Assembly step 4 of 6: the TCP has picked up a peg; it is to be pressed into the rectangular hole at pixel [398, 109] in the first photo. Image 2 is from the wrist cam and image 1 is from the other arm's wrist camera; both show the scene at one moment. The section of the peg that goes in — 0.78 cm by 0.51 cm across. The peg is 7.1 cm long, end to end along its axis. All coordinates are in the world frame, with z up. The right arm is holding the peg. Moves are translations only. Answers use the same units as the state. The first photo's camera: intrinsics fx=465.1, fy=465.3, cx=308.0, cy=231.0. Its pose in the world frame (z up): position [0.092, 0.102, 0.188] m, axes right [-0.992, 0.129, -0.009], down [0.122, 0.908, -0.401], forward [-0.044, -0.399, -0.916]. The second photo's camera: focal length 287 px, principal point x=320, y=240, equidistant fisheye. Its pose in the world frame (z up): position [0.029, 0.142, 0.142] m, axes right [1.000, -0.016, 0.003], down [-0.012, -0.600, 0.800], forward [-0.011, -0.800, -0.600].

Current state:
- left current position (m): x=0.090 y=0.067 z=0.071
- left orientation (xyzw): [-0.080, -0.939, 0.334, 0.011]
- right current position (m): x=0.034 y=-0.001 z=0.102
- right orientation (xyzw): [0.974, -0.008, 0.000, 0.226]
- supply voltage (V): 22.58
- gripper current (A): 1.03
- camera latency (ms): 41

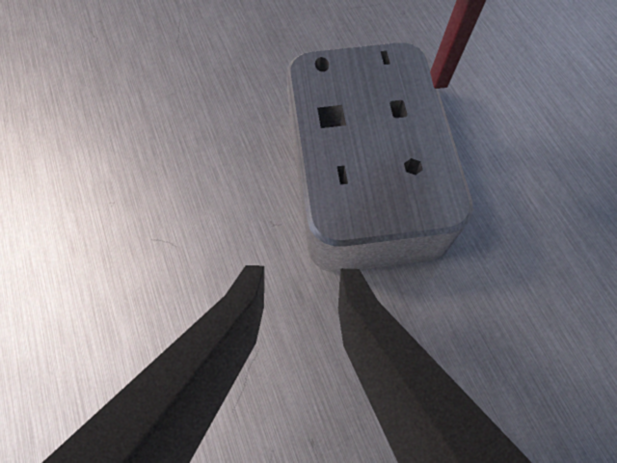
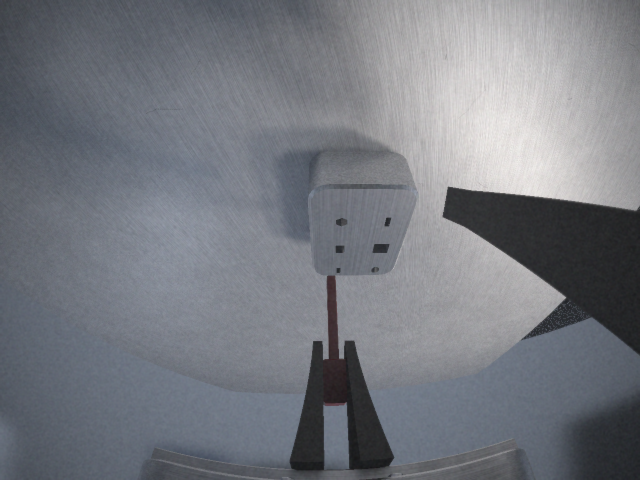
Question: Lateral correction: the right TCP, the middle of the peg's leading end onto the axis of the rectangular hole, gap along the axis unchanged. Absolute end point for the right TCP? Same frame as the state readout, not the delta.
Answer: x=0.041 y=-0.012 z=0.102
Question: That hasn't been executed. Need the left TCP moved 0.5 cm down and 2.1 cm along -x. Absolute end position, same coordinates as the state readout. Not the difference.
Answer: x=0.069 y=0.067 z=0.066
